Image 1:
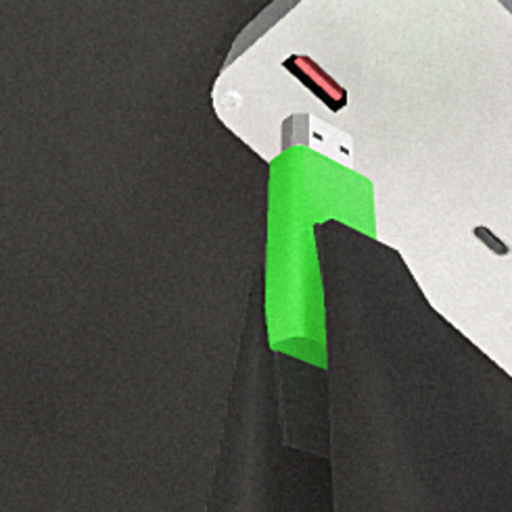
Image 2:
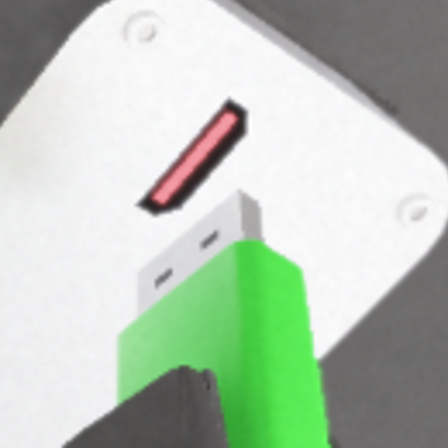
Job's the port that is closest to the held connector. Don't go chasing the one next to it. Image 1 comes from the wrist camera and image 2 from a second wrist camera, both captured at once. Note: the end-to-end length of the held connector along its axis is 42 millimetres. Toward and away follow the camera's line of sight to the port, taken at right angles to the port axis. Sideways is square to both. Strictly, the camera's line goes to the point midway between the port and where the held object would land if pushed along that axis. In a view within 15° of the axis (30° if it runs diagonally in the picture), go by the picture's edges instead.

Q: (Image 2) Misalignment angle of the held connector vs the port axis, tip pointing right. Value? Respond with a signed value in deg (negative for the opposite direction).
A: 20
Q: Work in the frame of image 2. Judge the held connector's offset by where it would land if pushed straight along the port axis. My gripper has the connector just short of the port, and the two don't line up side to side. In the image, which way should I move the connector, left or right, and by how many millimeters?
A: Right, 4 mm
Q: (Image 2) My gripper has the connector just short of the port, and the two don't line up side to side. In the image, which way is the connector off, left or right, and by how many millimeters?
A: Left, 4 mm
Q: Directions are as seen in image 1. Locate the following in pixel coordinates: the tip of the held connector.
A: [321, 130]
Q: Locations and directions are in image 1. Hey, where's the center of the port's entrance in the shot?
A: [317, 81]
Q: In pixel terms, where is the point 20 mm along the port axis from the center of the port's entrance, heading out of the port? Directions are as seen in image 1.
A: [302, 140]
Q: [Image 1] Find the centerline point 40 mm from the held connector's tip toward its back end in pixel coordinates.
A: [324, 343]
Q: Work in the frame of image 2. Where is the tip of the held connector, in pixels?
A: [202, 241]
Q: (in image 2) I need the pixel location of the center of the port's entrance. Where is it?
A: [197, 162]
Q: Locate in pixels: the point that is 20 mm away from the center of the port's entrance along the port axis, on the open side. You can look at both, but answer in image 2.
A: [279, 264]
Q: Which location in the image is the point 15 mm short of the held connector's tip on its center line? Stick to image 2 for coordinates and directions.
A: [209, 352]
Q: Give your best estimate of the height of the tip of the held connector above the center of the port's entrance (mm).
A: 11 mm
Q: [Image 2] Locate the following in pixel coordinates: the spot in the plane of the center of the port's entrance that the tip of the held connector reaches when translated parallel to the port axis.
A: [163, 187]
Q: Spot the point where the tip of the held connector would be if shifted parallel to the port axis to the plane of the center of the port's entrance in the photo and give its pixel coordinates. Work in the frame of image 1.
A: [328, 98]
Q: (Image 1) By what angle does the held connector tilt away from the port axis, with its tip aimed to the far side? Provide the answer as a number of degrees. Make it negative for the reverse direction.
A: -17
